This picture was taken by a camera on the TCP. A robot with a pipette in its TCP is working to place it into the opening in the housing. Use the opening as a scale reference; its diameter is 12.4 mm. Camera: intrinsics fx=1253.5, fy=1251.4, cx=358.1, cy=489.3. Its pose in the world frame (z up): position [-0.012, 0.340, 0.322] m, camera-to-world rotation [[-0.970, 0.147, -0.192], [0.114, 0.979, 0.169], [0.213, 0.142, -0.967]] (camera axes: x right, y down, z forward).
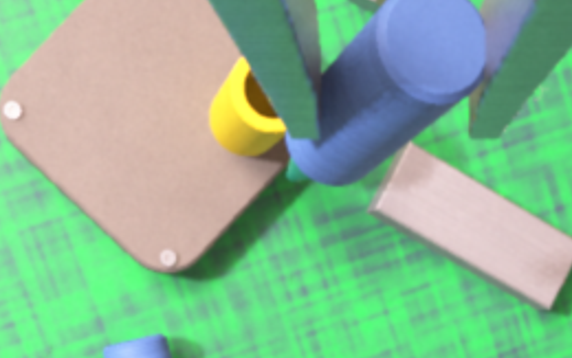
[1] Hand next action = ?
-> Tilt the pipette's upper end 7° left and 9° down in the image, pivoting on its leading end. Move the pipette 2.3 mm right and 21.3 mm up in the image. Then guide it straight in.
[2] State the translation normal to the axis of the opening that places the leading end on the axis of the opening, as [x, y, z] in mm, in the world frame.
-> [-4.8, -20.9, 0.0]
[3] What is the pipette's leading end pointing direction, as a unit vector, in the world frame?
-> [0.14, 0.14, -0.98]
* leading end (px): (293, 175)
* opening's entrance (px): (272, 88)
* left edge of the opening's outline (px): (243, 87)
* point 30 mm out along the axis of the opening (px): (296, 61)
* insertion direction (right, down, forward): [-0.21, -0.14, 0.97]
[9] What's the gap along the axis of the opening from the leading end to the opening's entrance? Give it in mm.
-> Hard to tell when looking along the axis: probably 34 to 62 mm. A side view would settle it.
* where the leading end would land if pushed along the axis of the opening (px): (262, 193)
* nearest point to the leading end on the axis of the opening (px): (305, 51)
